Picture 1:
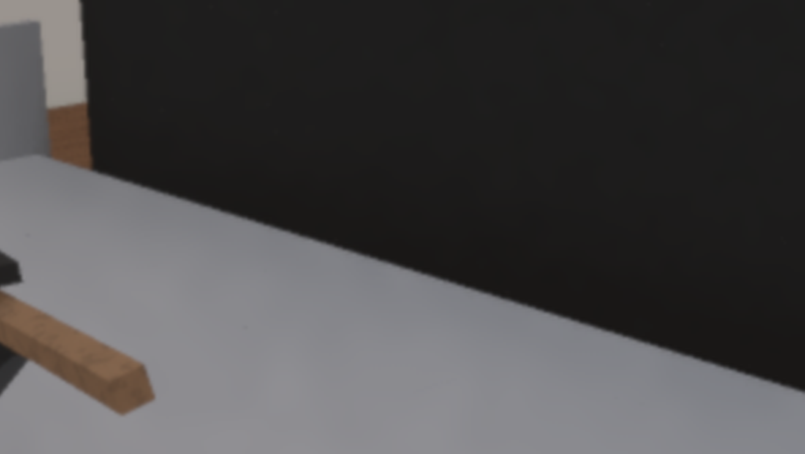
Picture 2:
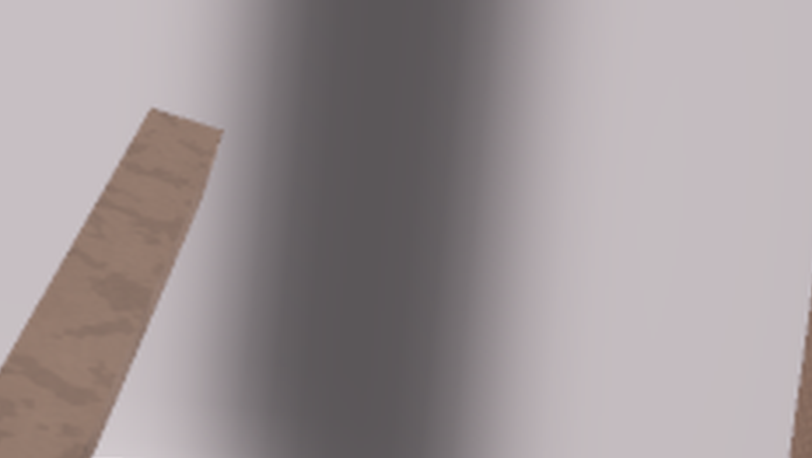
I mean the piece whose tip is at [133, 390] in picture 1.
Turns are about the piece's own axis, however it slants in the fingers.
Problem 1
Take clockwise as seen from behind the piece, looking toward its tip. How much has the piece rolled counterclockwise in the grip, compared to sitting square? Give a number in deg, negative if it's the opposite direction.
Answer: -14

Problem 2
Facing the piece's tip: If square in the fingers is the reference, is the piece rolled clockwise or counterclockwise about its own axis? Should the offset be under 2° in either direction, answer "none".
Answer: Counterclockwise

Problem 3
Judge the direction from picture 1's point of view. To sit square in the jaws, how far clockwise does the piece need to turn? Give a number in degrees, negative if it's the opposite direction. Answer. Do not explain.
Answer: 14

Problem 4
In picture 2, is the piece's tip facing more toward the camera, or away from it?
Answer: Away
